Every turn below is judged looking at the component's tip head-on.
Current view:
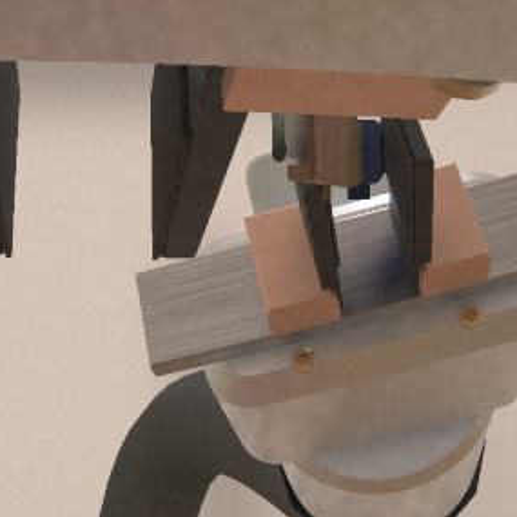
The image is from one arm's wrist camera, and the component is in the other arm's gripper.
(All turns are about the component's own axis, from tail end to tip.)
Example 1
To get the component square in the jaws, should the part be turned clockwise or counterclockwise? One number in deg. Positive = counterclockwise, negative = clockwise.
+15.2
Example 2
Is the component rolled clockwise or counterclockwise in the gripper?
clockwise
